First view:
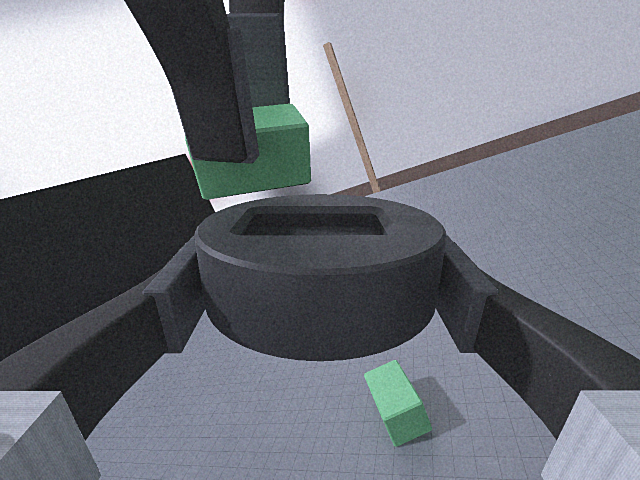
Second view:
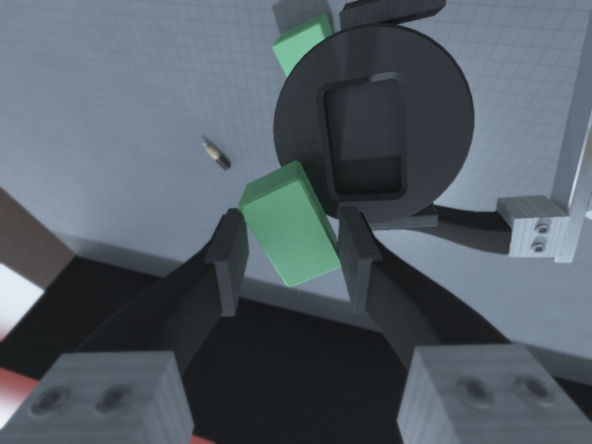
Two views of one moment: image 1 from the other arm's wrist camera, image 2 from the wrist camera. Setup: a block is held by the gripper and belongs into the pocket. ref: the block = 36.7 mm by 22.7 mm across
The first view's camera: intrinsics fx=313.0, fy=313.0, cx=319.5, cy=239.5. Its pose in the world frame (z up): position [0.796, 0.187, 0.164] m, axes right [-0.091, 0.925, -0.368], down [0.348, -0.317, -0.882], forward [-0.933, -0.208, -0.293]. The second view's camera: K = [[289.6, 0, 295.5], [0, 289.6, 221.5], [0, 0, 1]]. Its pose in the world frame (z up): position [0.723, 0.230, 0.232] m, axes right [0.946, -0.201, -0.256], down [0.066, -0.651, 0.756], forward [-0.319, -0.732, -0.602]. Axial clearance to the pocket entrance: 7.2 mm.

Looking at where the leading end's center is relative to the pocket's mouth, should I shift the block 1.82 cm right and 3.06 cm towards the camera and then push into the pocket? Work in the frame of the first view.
No. Swing the block's tail end 3° right and 19° away from the camera, pivoting on its leading end. Twist it 16° clockwise, as seen from its tail end. Then make that move, and guide it straight in.
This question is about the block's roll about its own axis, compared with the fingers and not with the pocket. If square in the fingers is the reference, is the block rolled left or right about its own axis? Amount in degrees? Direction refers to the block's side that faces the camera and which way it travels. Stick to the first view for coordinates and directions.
Right, 26°
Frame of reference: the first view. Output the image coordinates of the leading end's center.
(255, 177)
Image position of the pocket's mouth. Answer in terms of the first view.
(314, 218)
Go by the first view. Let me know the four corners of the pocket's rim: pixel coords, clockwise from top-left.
(255, 207), (375, 207), (391, 232), (235, 232)
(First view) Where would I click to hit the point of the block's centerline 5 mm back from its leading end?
(253, 164)
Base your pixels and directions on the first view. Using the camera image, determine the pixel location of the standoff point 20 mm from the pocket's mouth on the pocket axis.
(313, 145)
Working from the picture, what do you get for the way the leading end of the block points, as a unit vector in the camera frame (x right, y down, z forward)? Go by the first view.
[0.02, 0.77, 0.64]
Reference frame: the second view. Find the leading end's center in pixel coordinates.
(292, 212)
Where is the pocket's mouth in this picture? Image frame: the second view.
(362, 145)
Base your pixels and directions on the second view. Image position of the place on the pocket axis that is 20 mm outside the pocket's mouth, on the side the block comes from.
(354, 161)
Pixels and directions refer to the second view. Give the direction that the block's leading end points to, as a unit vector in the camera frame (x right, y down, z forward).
[-0.02, -0.45, 0.89]
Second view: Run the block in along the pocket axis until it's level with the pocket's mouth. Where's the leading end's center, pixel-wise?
(298, 204)
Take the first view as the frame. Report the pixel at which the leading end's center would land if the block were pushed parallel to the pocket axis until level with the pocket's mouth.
(256, 196)
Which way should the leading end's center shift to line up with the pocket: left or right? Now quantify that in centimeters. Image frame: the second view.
Right, 2.36 cm
